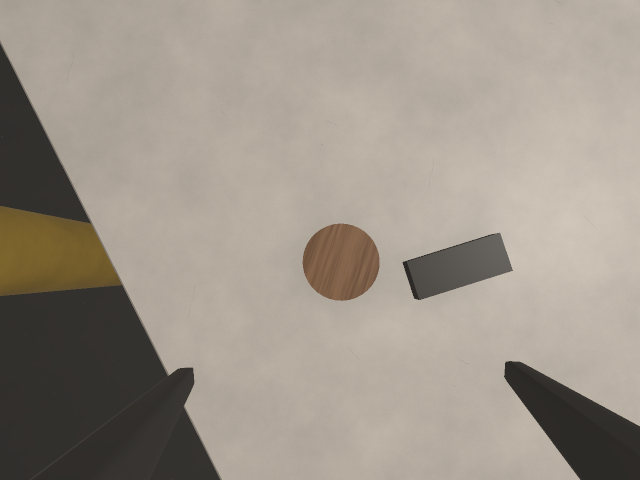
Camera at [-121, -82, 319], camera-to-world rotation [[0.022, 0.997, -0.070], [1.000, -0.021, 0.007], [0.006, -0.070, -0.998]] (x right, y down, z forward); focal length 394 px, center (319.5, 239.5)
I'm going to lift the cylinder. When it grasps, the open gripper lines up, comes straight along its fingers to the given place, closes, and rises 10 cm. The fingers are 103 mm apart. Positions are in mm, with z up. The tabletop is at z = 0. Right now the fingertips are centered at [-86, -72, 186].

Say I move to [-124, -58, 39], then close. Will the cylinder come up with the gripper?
Yes.

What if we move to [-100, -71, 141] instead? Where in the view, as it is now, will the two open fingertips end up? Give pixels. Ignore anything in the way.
[229, 316] and [459, 311]
